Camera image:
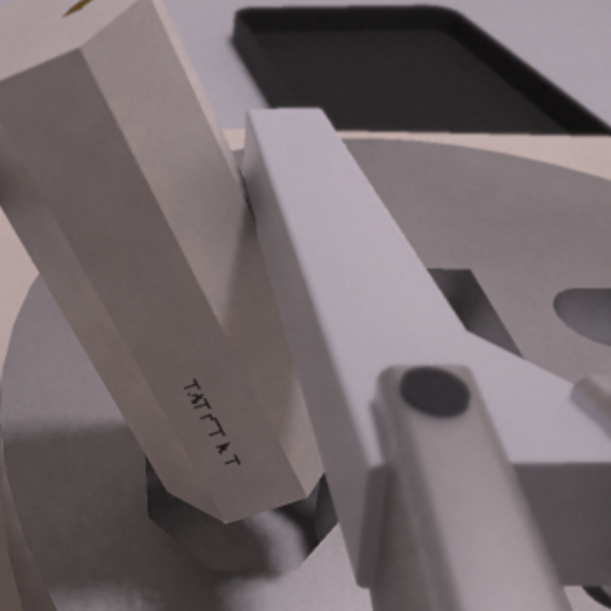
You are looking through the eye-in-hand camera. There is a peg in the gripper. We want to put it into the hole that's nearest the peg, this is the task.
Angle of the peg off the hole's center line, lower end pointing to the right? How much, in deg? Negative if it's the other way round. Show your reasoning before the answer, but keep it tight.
Lower end at (252, 430)
50 mm back along its center line: (100, 138)
If it were straight, that would be at (289, 106)
The difference has a component of 181.9 px to the left
At about 8.46 px/mm, that's 181.9 / 8.46 = 21.5 mm
Its rear end leans asin(21.5 / 50) = 25° that way, so its lower end points to the right
Answer: 25
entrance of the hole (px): (239, 484)
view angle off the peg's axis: 46°
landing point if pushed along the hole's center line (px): (246, 484)
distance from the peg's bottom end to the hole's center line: 0.9 mm
